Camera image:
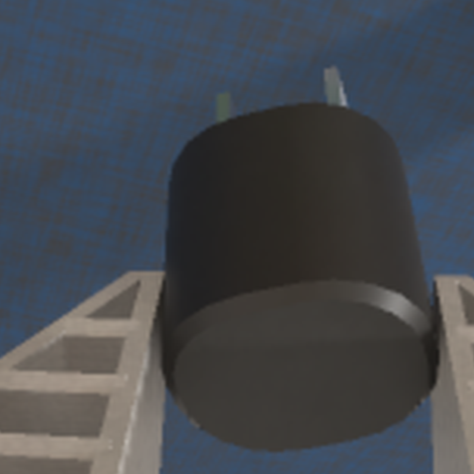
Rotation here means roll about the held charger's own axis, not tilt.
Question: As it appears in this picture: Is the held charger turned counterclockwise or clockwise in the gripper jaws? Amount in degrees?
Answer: Counterclockwise, 14.4 deg
